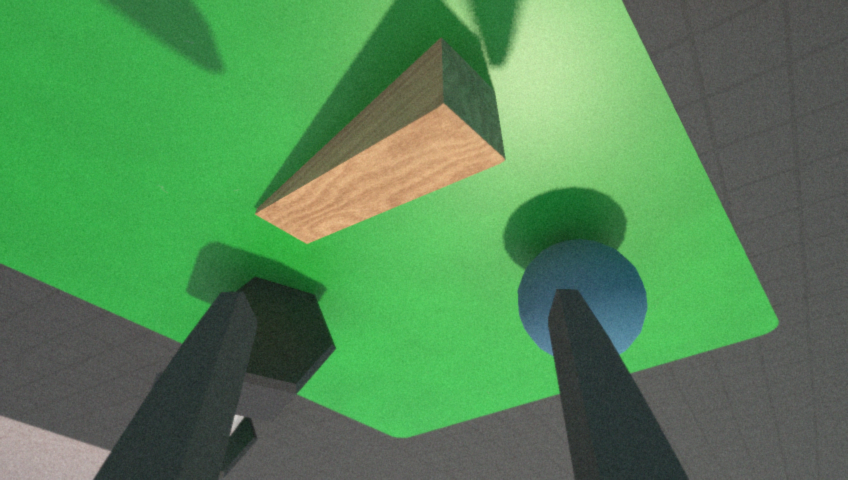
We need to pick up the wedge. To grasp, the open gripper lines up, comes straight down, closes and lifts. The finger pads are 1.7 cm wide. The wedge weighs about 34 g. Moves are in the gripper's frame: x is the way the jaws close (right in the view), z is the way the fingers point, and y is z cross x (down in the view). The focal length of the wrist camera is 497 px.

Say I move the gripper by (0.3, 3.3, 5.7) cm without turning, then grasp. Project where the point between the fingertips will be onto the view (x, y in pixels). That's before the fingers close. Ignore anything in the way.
(417, 231)

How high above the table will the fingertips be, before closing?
1.4 cm

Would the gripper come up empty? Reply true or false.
true

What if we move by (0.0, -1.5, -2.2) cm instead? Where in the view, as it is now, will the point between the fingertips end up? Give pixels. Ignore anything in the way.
(391, 351)

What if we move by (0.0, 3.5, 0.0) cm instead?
(406, 365)

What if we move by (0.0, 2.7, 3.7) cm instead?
(408, 262)

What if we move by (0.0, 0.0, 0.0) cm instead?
(400, 304)
